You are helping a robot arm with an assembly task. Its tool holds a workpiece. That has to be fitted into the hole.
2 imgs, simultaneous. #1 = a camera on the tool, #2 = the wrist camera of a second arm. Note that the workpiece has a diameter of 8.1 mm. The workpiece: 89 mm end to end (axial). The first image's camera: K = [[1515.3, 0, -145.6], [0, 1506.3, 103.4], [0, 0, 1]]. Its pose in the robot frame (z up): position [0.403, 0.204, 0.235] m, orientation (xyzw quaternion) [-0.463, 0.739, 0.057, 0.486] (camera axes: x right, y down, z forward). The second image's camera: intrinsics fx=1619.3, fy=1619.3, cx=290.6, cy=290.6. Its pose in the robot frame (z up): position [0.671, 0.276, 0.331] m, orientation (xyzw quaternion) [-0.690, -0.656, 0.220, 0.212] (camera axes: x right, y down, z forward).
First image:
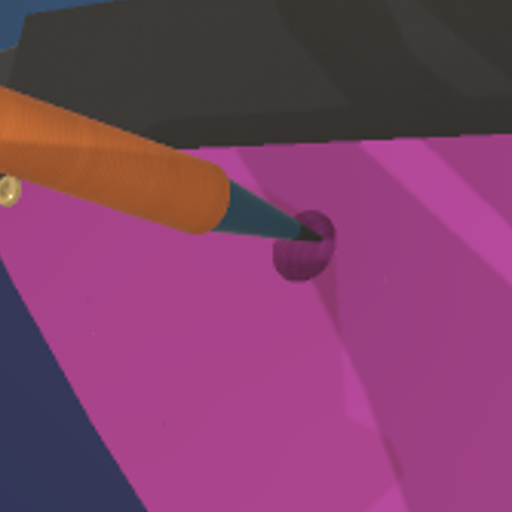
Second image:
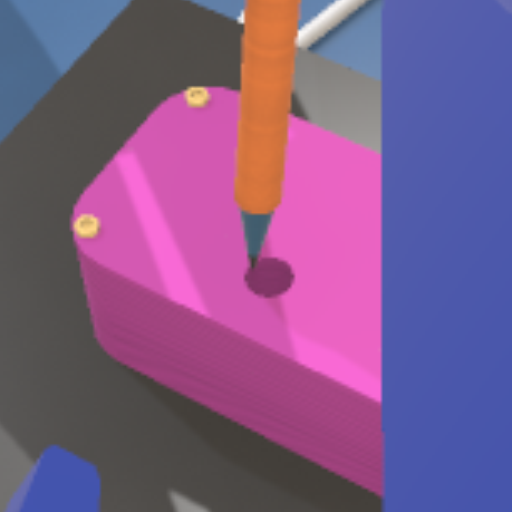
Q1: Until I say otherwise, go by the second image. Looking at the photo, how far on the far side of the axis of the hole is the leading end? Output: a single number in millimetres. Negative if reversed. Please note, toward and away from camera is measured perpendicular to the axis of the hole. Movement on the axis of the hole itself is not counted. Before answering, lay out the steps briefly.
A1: The second image: leading end at (252, 267), hole at (269, 277)
The first image: leading end at (320, 239), hole at (303, 246)
Let g be the gap along the axis, d the offset away from the second image's camera, and s the offset to the right in the second image
s ≈ -2.9 mm
In the second image it looks 1.8 mm out along the axis: 0.59 g + 0.81 d + 0.01 s = 1.8
In the first image it looks -1.3 mm out along the axis: 0.66 g - 0.62 d + 0.42 s = -1.3
Solving: g = 1.2 mm, d = 1.4 mm
Answer: 1.4

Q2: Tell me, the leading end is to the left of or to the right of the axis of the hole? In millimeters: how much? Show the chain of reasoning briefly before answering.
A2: Leading end at (252, 267), hole at (269, 277)
Gap along the axis ≈ 1.2 mm
Pushed straight in, it lands at (252, 271)
Its miss has a component of 16.0 px to the left
Scale that way ≈ 5.63 px/mm
Offset = 16.0 / 5.63 = 2.8 mm
Answer: 2.8 mm left

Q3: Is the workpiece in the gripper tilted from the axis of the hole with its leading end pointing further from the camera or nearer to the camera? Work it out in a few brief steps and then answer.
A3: Leading end at (252, 267)
50 mm back along its center line: (268, 61)
If it were straight, that would be at (237, 73)
The difference has a component of 11.0 px further from the camera
At about 4.79 px/mm, that's 11.0 / 4.79 = 2.3 mm
Its back end leans asin(2.3 / 50) = 3° that way, so its leading end points nearer to the camera
Answer: nearer

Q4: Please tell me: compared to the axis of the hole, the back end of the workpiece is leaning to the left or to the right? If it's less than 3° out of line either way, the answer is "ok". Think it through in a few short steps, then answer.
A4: Leading end at (252, 267)
50 mm back along its center line: (268, 61)
If it were straight, that would be at (237, 73)
The difference has a component of 31.3 px to the right
At about 6.55 px/mm, that's 31.3 / 6.55 = 4.8 mm
Its back end leans asin(4.8 / 50) = 6° that way, so its leading end points to the left
Answer: right
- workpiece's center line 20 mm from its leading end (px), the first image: (194, 196)
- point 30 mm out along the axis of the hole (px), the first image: (126, 156)
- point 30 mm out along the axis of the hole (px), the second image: (262, 168)
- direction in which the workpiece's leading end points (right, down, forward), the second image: [-0.07, 0.62, 0.78]
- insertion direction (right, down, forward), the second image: [0.03, 0.58, 0.81]
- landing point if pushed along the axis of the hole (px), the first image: (327, 242)
